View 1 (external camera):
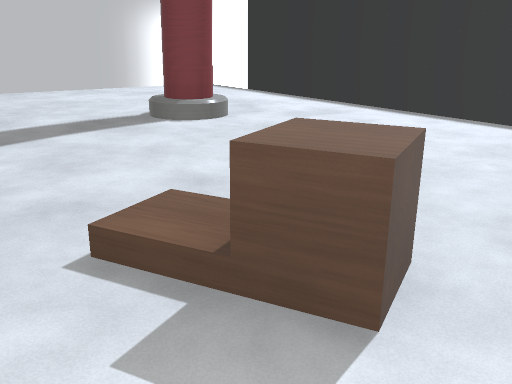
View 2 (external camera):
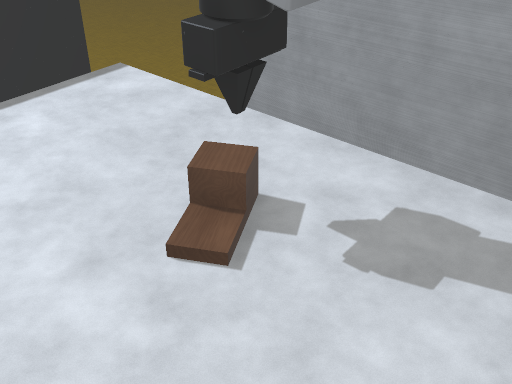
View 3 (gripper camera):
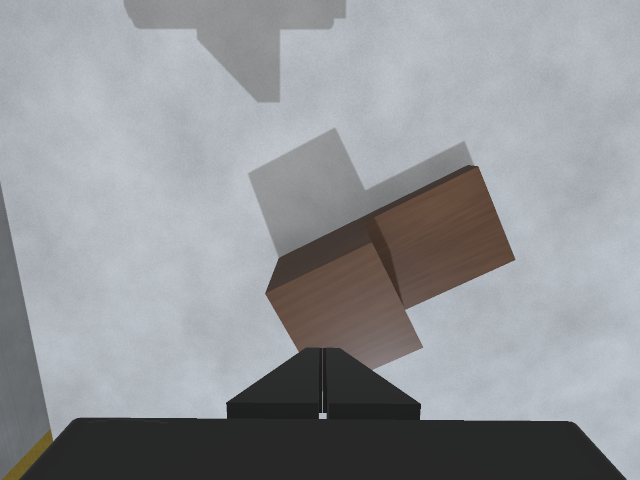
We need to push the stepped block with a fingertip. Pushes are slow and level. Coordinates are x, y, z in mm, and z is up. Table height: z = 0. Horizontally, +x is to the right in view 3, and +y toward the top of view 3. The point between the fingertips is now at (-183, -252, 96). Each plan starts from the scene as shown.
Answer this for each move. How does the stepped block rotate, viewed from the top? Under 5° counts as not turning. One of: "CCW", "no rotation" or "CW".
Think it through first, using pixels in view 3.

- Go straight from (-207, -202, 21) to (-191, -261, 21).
Center of mass: (366, 282)
Path: (272, 177) to (306, 292)
Looking along the push, its line passes 31 mm right of the center of mass.
Pushing on the right turns it counterclockwise.
Answer: CCW

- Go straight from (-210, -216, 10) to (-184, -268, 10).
Center of mass: (366, 282)
Path: (270, 202) to (320, 296)
Looking along the push, its line passes 27 mm right of the center of mass.
Pushing on the right turns it counterclockwise.
Answer: CCW

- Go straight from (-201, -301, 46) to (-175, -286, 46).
Center of mass: (366, 282)
Path: (286, 390) to (340, 362)
Looking along the push, its line passes 20 mm right of the center of mass.
Pushing on the right turns it counterclockwise.
Answer: CCW

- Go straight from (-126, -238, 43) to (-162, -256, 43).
Center of mass: (366, 282)
Path: (452, 261) to (368, 300)
The line of the push goes through the center of mass.
That leaves almost no lever to turn it.
Answer: no rotation
